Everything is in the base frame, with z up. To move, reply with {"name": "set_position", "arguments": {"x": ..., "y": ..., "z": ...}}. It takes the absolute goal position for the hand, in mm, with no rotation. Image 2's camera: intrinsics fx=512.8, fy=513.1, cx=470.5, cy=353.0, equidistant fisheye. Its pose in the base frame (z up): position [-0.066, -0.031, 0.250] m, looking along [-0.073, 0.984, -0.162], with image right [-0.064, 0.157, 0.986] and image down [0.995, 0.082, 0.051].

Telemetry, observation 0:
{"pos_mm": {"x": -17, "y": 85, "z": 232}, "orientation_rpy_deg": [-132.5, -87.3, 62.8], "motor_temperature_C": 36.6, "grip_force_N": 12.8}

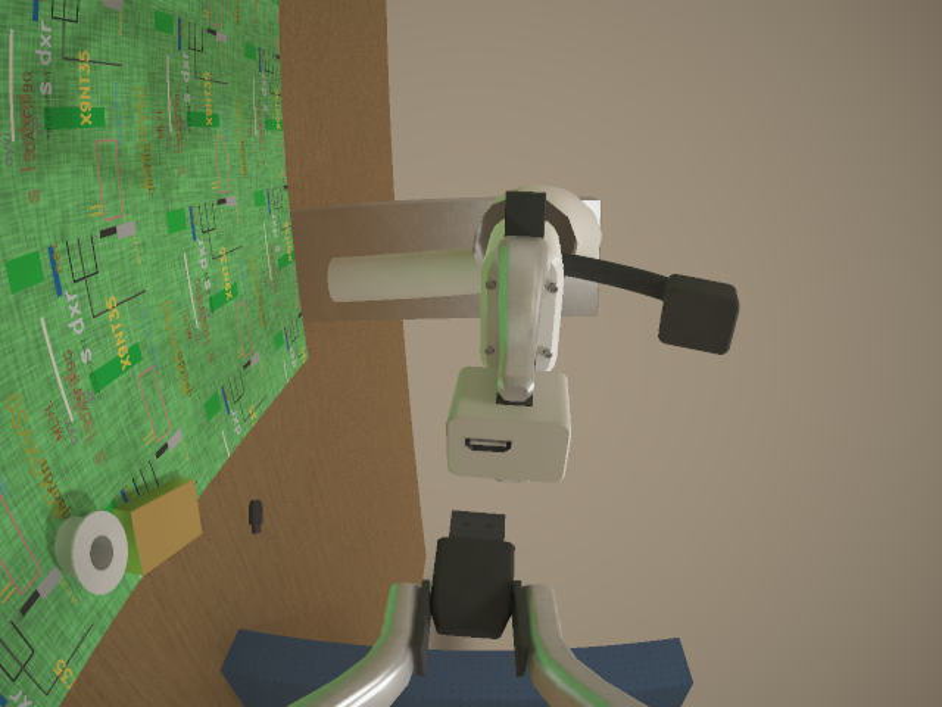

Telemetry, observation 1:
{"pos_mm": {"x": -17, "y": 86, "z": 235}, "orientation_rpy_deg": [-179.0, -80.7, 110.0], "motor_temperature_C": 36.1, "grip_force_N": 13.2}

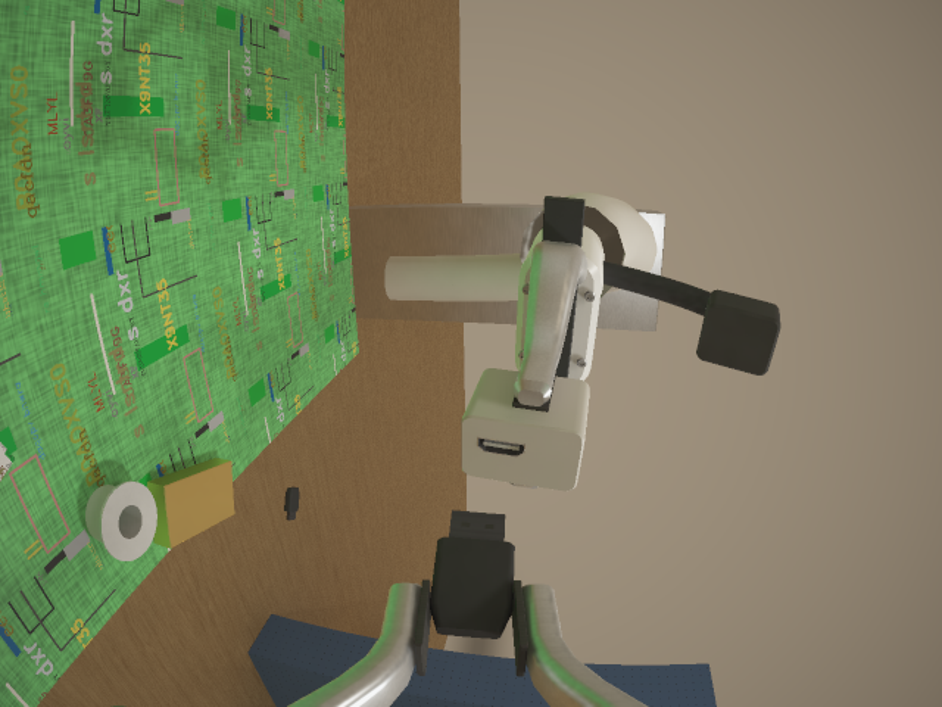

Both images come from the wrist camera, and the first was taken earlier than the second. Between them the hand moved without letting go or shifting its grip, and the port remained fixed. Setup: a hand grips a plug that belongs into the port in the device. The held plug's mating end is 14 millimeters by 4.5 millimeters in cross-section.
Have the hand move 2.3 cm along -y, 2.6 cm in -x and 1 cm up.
{"name": "set_position", "arguments": {"x": -43, "y": 63, "z": 245}}
